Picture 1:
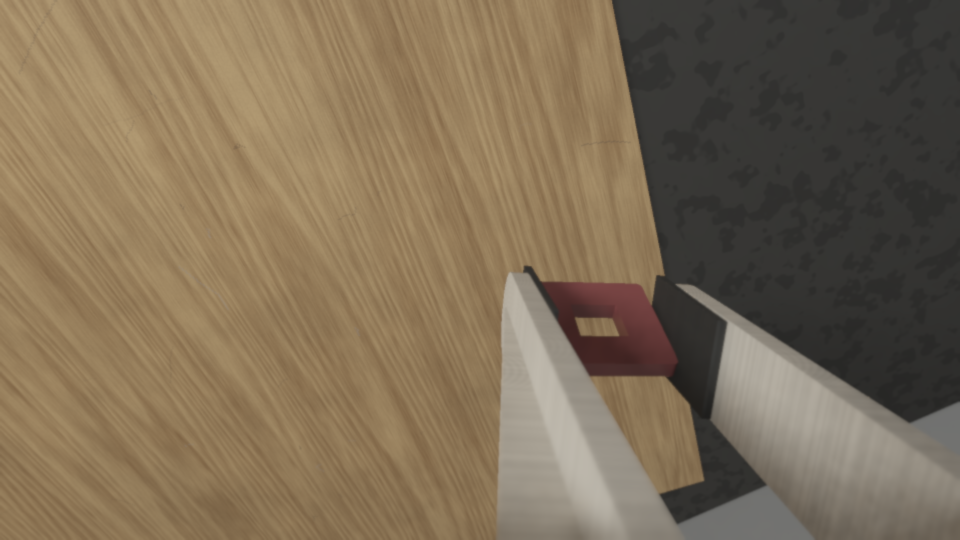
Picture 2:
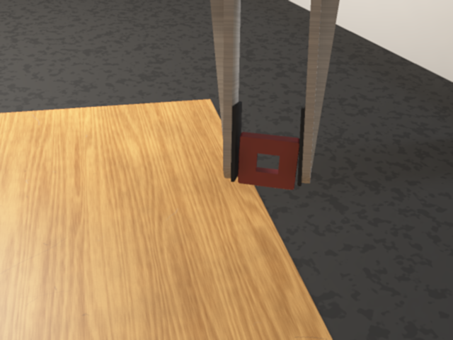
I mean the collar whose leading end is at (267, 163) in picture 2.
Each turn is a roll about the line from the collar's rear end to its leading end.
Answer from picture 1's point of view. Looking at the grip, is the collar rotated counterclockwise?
Yes
